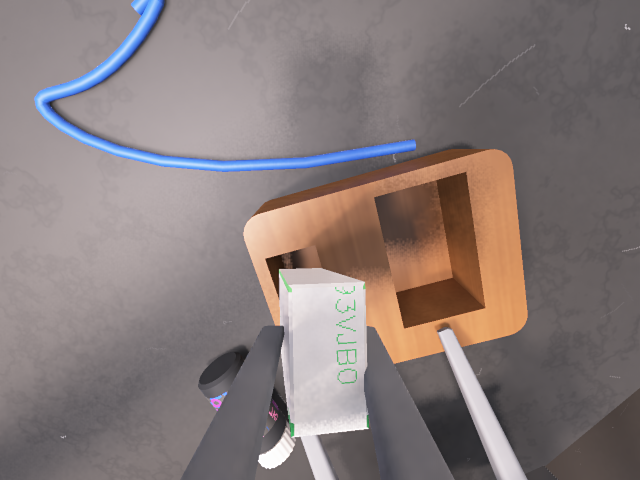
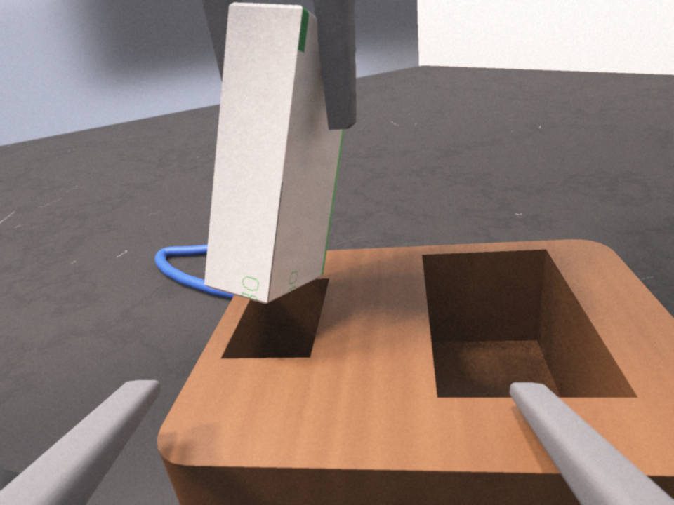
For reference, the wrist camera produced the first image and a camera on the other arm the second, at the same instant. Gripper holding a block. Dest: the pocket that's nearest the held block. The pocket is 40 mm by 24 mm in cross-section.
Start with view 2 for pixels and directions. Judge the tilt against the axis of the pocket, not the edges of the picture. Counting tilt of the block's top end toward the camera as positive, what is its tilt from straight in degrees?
-11°
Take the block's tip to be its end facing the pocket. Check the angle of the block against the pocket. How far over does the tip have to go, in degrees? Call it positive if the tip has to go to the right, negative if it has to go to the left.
+17°
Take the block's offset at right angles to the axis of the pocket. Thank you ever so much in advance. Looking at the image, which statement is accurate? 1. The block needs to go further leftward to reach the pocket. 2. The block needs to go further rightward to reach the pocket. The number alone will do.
2
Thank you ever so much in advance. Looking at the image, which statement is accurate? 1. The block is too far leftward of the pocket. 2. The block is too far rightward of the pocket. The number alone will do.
1
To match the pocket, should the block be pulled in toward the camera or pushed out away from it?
Pushed out
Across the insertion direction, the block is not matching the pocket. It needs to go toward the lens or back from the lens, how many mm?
Back from the lens, 1.8 mm.
